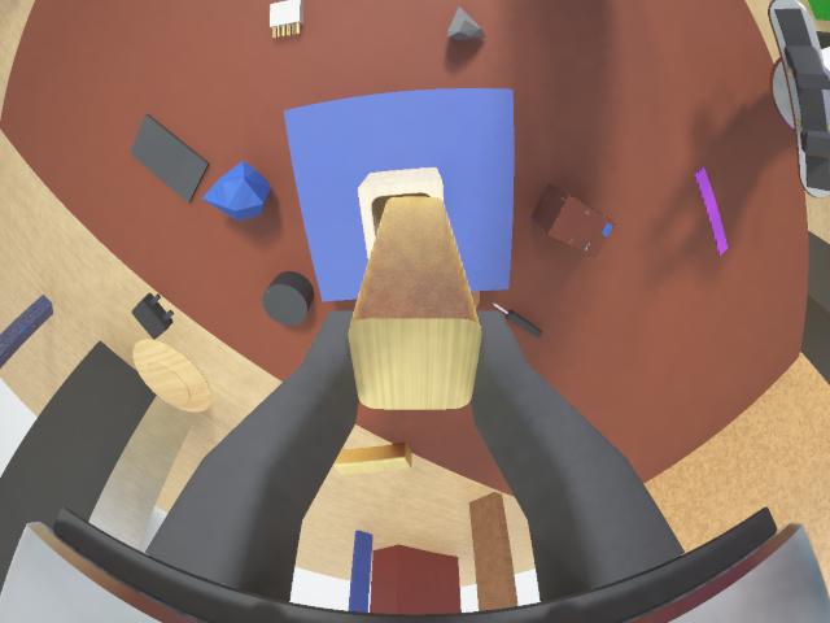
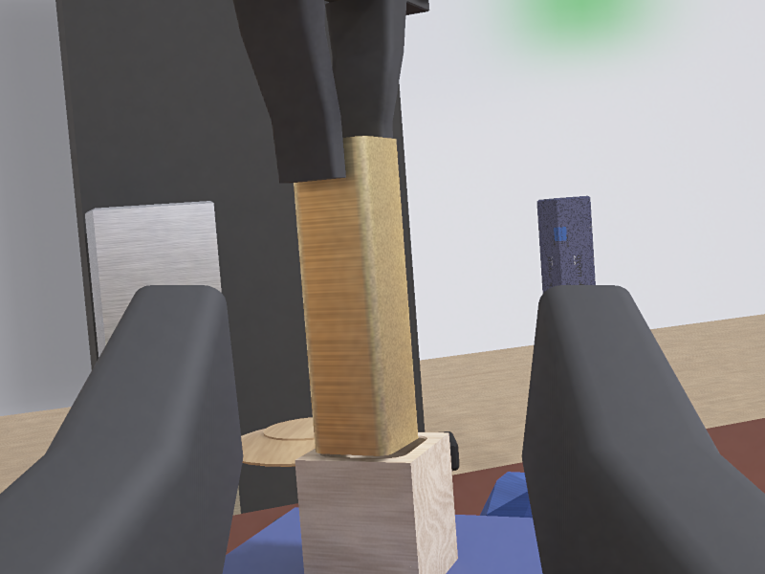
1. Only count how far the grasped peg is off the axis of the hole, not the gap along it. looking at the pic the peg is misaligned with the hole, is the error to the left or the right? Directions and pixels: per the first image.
to the right

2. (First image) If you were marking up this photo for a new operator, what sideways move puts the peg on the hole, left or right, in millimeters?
Left, 5.5 mm

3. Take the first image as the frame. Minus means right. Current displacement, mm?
-5.5 mm

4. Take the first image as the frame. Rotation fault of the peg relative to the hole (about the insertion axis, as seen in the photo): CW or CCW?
CW

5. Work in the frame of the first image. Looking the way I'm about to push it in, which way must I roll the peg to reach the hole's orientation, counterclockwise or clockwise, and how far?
Counterclockwise, 4°.

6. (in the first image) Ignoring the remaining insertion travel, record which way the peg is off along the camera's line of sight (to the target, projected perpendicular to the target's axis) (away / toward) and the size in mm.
Toward, 0.6 mm

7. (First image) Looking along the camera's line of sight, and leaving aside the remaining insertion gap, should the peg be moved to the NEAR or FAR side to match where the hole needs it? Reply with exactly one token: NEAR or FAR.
FAR
